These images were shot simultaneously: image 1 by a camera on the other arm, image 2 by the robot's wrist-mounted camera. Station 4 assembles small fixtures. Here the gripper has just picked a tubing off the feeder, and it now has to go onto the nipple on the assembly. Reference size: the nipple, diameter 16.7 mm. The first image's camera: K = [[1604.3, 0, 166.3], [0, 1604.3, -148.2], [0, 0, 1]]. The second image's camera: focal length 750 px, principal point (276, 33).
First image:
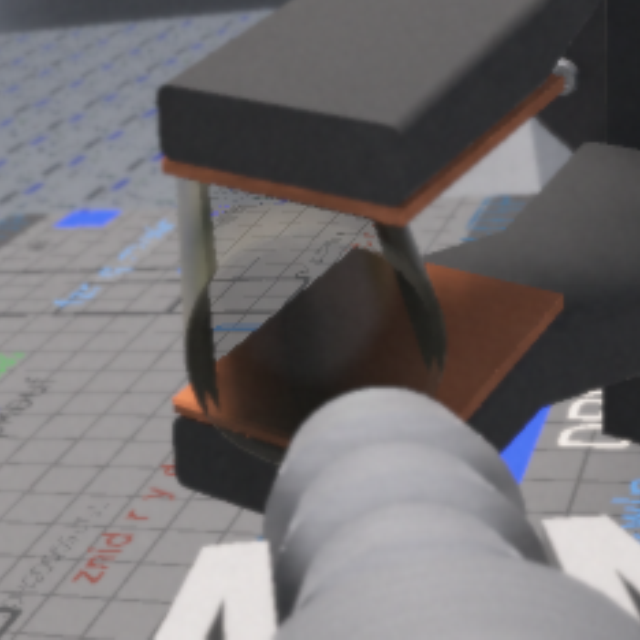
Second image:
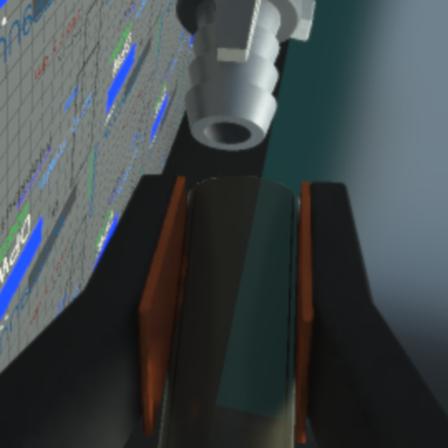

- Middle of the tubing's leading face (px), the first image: (316, 351)
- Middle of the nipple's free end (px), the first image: (380, 477)
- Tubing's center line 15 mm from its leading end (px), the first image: (296, 259)
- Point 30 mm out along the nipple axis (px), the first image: (329, 274)
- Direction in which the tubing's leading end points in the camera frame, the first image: [0.01, 0.19, -0.98]
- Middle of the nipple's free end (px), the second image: (227, 133)
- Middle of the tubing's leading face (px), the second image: (244, 198)
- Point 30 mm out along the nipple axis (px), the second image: (212, 308)
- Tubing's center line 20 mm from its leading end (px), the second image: (235, 319)
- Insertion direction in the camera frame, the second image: [0.04, -0.82, 0.57]
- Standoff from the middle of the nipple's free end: 10.7 mm
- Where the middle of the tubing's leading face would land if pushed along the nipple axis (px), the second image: (248, 142)
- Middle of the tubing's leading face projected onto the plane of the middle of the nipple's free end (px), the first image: (333, 431)

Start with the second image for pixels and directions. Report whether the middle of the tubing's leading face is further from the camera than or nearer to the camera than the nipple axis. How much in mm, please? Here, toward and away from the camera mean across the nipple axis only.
2.8 mm further

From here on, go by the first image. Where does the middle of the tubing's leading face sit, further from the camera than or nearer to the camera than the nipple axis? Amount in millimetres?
4.0 mm nearer

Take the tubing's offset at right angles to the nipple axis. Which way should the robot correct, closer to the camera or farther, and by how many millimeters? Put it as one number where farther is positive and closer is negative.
+4.0 mm
